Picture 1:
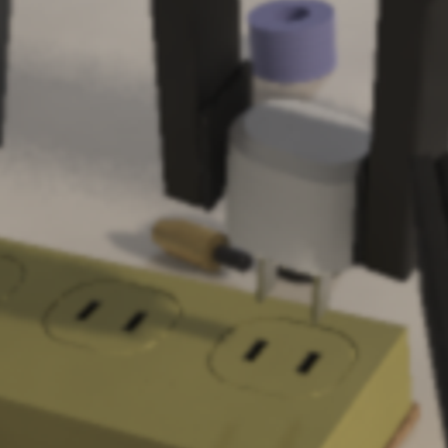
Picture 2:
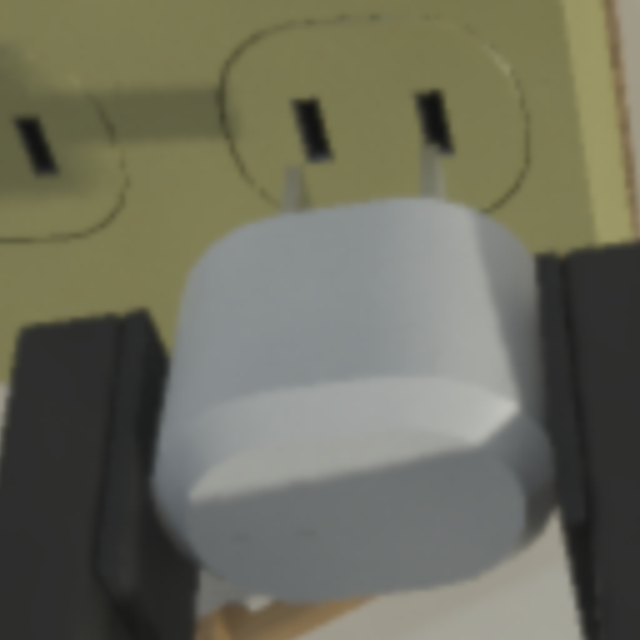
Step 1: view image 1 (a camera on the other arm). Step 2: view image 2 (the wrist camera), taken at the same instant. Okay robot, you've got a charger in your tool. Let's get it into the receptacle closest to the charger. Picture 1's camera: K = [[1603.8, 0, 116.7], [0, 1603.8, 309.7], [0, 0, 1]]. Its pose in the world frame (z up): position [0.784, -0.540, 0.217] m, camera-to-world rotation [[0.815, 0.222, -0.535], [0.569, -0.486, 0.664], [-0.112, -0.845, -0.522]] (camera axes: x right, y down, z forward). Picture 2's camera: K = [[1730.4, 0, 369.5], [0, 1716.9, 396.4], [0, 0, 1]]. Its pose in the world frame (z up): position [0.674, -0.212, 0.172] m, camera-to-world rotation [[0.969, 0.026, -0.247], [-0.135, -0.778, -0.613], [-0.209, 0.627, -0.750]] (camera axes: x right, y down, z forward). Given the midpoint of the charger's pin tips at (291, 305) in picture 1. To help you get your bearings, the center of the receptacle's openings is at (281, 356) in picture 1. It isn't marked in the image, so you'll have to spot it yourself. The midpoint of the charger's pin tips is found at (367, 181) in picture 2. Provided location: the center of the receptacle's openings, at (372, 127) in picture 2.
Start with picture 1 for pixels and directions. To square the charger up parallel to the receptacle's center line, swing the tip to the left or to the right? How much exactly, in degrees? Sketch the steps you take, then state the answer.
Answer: Tip at (291, 305)
30 mm back along its center line: (302, 190)
If it were straight, that would be at (278, 183)
The difference has a component of 23.3 px to the right
At about 5.07 px/mm, that's 23.3 / 5.07 = 4.6 mm
Its rear end leans asin(4.6 / 30) = 9° that way, so its tip points to the left
Answer: 9 degrees right
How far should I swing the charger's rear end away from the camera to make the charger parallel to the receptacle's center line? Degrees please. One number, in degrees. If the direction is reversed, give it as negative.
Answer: 5
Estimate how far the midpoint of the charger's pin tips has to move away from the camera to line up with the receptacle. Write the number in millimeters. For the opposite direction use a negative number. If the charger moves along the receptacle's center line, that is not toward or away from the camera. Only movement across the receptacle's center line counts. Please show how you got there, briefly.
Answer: Picture 1: tip at (291, 305), receptacle at (281, 356)
Picture 2: tip at (367, 181), receptacle at (372, 127)
Let g be the gap along the axis, d the offset away from picture 1's camera, and s the offset to the right in picture 1
s ≈ 3.3 mm
In picture 1 it looks 10.4 mm out along the axis: 0.79 g + 0.61 d = 10.4
In picture 2 it looks 4.9 mm out along the axis: 0.6 g - 0.43 d - 0.68 s = 4.9
Solving: g = 12.5 mm, d = 0.8 mm
Answer: -0.8
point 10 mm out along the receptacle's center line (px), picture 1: (277, 318)
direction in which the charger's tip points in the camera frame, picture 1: [0.00, 0.76, 0.65]
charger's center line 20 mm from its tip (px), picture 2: (362, 315)
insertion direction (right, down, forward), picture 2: [0.19, -0.68, 0.70]
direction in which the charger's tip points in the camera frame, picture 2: [0.02, -0.67, 0.74]
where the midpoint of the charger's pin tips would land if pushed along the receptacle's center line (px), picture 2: (391, 106)
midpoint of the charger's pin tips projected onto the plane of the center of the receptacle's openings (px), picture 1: (297, 352)
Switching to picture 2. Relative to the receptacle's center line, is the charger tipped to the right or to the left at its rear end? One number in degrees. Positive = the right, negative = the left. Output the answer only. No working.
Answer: 9
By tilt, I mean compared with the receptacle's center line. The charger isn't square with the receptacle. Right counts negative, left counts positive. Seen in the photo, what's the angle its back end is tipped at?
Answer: -9°
